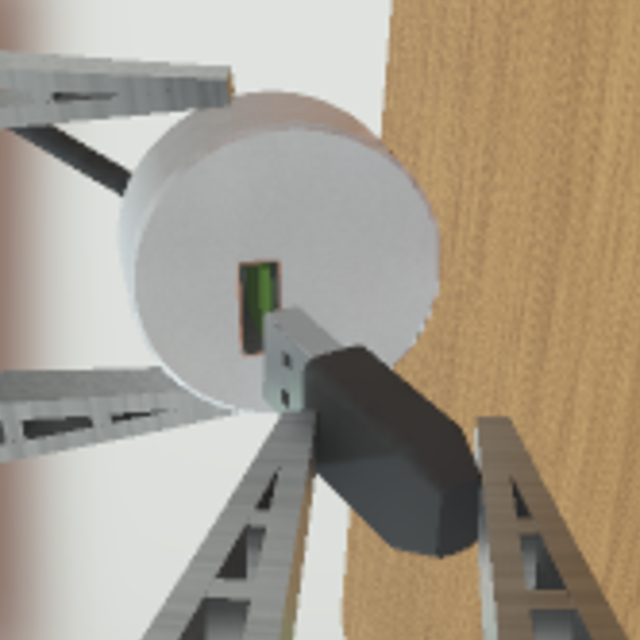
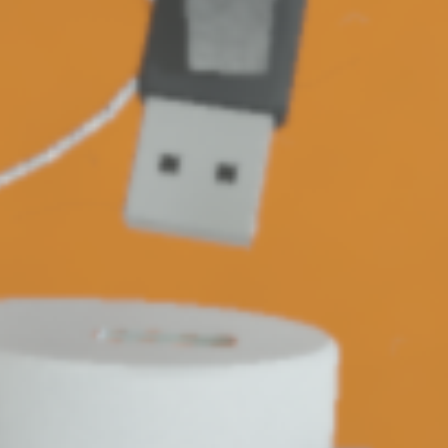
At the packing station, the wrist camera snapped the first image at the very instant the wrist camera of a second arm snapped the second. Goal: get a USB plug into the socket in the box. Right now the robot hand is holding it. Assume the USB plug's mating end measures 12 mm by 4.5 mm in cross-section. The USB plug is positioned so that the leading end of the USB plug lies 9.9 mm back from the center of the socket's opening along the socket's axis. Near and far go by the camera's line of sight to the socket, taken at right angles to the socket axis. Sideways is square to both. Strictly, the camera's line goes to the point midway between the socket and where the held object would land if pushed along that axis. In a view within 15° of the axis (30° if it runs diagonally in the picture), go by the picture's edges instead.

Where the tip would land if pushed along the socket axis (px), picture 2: [181, 338]
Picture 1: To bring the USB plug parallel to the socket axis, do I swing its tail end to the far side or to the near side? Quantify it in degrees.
Near side, 12°
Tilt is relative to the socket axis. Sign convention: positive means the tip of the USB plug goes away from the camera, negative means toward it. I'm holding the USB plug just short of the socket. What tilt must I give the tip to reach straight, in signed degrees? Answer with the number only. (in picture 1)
12
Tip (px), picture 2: [187, 233]
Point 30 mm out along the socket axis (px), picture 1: [312, 419]
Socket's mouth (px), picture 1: [260, 308]
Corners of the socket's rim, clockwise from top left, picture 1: [239, 264], [277, 261], [281, 351], [243, 354]
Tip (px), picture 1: [279, 352]
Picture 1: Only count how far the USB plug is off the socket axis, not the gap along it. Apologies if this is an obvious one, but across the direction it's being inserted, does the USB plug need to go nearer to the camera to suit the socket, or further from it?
nearer
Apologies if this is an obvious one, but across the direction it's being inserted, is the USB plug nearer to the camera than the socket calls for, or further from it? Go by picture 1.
further
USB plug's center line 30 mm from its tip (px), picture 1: [423, 486]
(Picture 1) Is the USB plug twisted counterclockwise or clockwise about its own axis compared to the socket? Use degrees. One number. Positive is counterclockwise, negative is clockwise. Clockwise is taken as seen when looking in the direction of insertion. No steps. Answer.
-1
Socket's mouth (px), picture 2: [165, 338]
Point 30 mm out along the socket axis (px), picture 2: [182, 15]
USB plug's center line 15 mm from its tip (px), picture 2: [216, 81]
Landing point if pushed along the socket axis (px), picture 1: [264, 319]
